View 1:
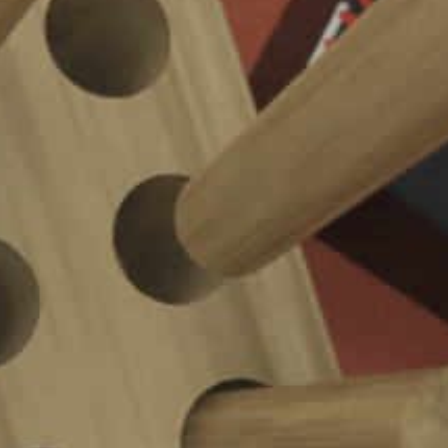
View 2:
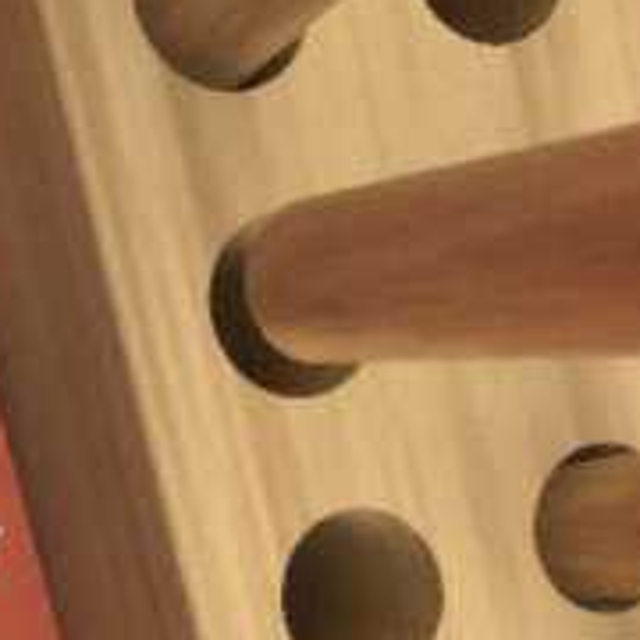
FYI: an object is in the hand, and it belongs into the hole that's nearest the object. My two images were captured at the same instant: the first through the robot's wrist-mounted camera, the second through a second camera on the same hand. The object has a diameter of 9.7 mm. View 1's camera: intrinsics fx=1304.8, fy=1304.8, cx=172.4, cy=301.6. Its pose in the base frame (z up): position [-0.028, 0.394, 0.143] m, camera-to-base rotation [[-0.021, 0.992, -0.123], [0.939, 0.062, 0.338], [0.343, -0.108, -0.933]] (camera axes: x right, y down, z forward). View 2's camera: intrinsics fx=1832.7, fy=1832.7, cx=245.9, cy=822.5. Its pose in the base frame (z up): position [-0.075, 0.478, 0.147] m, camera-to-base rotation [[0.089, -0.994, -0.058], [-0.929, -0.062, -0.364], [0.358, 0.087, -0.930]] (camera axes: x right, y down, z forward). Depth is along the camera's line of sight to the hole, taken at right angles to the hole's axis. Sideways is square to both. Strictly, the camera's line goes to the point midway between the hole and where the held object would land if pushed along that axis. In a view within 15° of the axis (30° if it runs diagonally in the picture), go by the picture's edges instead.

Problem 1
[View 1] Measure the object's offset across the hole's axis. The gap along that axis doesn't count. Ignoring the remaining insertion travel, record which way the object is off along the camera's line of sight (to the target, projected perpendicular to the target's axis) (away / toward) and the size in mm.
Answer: Away, 2 mm
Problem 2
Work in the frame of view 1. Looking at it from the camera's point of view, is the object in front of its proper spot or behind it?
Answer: behind
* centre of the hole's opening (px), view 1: (175, 239)
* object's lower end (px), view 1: (228, 222)
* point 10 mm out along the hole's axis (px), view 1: (217, 220)
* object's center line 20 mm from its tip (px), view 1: (331, 138)
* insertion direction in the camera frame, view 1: [-0.34, 0.11, 0.93]
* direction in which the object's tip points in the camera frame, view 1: [-0.32, 0.24, 0.91]
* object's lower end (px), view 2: (319, 280)
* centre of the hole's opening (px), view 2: (295, 304)
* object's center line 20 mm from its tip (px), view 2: (476, 261)
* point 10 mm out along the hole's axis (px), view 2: (359, 275)
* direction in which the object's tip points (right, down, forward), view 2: [-0.36, -0.22, 0.91]
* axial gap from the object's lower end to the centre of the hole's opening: 8 mm
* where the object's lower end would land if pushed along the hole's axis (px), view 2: (269, 304)
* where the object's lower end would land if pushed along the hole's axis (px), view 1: (194, 237)
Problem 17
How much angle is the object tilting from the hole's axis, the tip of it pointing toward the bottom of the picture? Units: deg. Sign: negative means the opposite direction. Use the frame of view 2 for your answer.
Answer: -7
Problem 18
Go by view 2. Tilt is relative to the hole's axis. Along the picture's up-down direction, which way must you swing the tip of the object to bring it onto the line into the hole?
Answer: Downward
